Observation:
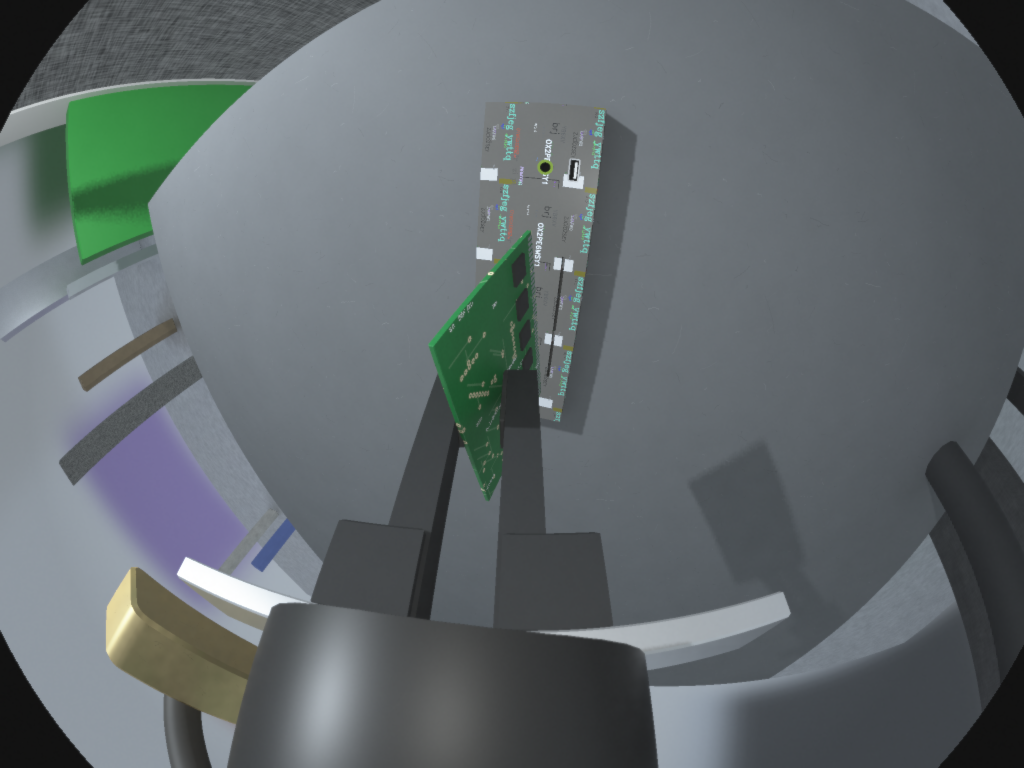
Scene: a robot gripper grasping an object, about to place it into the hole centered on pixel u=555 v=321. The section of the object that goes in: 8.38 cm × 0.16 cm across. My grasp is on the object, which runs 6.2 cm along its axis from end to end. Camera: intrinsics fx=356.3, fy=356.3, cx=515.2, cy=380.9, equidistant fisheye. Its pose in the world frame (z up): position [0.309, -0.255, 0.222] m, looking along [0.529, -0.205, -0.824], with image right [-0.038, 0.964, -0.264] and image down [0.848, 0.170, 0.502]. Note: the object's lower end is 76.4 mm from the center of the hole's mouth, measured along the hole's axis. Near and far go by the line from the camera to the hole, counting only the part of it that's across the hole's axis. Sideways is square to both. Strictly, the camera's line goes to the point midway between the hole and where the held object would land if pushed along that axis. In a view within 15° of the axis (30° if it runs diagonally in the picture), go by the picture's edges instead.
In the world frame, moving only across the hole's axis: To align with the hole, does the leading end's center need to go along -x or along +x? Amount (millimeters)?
28.3 mm +x
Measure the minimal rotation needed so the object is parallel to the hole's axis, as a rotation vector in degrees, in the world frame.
[-7, -17, 0]
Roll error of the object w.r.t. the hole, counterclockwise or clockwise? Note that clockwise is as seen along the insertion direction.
counterclockwise
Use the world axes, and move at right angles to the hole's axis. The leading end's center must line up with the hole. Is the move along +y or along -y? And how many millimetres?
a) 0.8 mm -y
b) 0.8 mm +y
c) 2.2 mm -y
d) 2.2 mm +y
c
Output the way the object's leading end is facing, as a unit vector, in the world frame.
[-0.29, 0.12, -0.95]
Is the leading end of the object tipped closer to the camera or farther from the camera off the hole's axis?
closer
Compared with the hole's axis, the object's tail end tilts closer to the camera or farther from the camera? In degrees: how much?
19° farther
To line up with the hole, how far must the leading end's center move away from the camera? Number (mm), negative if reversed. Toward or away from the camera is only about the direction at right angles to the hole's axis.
27.2
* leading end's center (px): [535, 324]
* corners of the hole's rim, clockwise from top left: [561, 259], [565, 259], [549, 375], [546, 374]
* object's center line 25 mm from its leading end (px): [512, 364]
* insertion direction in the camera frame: [0.26, -0.50, 0.82]
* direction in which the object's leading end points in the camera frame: [0.38, -0.70, 0.60]
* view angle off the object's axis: 43°
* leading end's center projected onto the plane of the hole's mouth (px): [562, 278]
